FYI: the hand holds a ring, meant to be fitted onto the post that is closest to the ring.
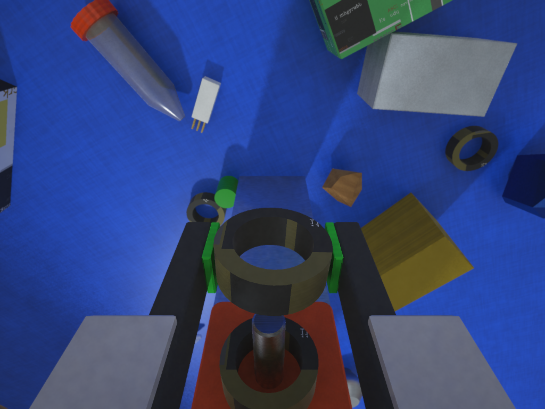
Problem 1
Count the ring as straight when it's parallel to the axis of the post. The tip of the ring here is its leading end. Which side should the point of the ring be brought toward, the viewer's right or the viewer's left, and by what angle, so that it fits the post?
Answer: The viewer's right, 3°
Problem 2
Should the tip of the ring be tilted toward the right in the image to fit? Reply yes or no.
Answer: yes
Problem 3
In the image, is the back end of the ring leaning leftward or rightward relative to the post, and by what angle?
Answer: Rightward, 3°
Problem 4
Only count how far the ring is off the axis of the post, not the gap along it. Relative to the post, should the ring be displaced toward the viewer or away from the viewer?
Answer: Toward the viewer
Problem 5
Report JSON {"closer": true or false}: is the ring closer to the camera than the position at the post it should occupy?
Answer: {"closer": false}
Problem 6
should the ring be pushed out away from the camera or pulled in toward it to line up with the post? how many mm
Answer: pulled in toward the camera, 7.9 mm
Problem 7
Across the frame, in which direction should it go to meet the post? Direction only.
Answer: left
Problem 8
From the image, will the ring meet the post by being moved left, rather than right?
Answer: Yes
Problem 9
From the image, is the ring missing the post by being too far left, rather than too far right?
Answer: No
